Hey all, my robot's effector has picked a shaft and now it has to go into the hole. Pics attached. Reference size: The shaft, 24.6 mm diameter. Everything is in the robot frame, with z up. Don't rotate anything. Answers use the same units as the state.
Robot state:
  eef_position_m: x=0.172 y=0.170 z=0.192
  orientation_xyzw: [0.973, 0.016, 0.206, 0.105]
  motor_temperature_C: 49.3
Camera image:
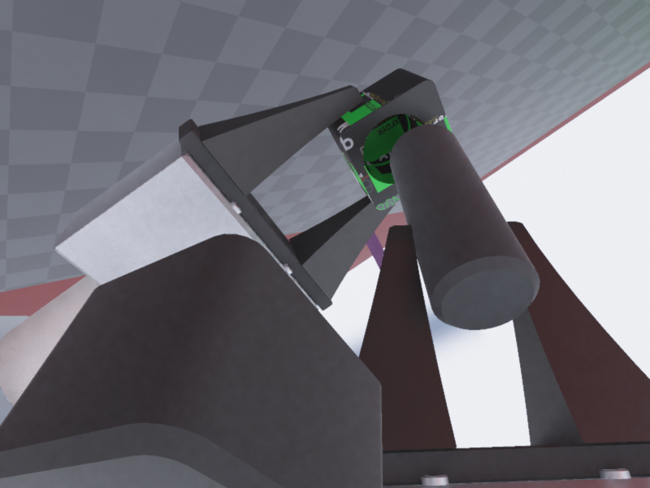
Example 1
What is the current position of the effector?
x=0.172 y=0.170 z=0.192
